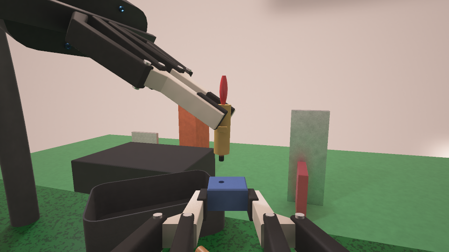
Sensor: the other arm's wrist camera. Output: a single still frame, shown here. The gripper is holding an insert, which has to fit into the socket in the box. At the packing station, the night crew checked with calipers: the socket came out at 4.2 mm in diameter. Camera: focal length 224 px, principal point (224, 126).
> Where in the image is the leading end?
(221, 160)

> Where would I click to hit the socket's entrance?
(221, 181)

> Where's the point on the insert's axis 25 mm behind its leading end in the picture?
(222, 126)

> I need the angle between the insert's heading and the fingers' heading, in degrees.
58.8

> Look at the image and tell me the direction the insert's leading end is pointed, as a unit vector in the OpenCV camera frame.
[-0.03, 0.99, 0.15]

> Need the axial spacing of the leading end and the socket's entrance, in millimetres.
16

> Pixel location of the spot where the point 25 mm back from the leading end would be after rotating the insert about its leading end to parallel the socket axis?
(221, 126)

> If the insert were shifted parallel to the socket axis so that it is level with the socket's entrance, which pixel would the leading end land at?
(221, 181)

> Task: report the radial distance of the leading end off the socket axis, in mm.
0
